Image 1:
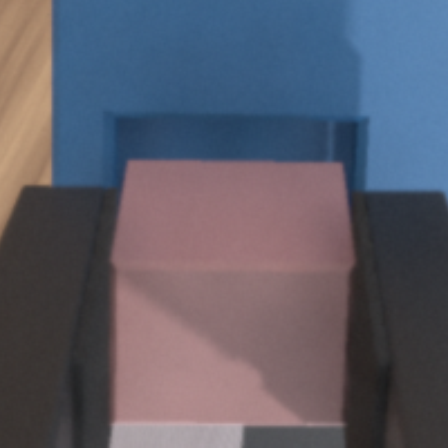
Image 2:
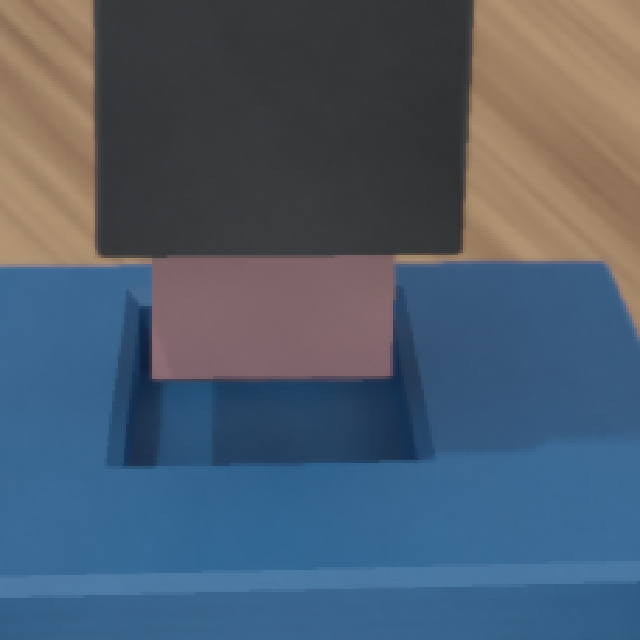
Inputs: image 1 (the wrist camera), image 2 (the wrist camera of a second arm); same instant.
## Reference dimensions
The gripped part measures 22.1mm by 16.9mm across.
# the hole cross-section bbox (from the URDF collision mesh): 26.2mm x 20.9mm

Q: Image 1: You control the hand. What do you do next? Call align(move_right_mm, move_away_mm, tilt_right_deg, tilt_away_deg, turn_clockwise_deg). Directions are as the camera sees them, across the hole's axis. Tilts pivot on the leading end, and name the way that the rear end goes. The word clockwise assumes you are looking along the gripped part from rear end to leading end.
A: align(0.0, 0.0, 0, 0, 0)
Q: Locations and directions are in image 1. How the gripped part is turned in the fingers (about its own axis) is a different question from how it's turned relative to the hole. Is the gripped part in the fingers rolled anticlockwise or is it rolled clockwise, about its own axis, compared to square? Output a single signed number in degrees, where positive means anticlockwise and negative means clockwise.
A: 0
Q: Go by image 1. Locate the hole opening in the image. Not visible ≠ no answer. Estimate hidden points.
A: (233, 212)
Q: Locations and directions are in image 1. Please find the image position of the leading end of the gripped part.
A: (233, 232)
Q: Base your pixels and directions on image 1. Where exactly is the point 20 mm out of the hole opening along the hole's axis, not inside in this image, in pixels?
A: (231, 310)
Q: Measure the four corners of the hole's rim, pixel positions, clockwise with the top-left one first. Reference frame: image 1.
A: (113, 121), (358, 125), (349, 300), (111, 298)
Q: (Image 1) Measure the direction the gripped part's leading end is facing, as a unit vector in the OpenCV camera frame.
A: [-0.06, -0.24, 0.97]
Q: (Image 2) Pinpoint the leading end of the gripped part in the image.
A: (269, 314)
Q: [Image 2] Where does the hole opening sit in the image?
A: (268, 367)
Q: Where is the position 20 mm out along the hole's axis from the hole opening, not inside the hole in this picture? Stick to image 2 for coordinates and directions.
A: (272, 122)
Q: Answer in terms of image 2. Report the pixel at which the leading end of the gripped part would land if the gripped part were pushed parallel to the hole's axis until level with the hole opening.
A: (268, 367)
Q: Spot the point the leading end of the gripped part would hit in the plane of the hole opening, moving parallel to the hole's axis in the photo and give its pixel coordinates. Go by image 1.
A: (233, 212)
